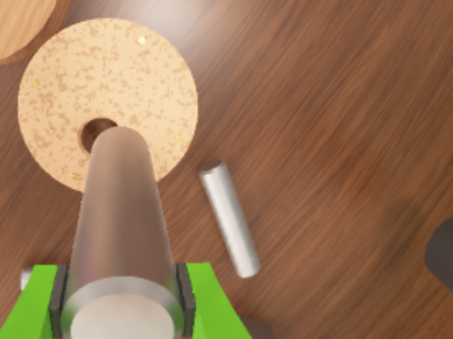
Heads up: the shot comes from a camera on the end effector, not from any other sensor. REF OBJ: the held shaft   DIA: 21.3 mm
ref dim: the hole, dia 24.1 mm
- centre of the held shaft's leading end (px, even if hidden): (120, 152)
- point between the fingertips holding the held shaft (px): (122, 278)
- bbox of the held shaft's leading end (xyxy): [97, 130, 143, 174]
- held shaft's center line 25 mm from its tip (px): (120, 177)
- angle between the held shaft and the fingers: 0°
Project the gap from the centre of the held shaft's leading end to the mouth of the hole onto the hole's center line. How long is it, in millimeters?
Can't tell exactly when looking along the axis: roughly 80 to 106 mm. A look from the side would settle it.
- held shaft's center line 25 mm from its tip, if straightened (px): (120, 173)
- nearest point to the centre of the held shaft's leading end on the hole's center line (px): (92, 192)
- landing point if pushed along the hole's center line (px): (119, 111)
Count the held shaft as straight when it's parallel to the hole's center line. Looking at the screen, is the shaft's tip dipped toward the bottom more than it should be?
No
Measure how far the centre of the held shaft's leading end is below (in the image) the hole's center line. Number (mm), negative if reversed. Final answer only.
-15.6
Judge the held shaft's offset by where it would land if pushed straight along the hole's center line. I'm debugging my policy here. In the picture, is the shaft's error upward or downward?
Upward
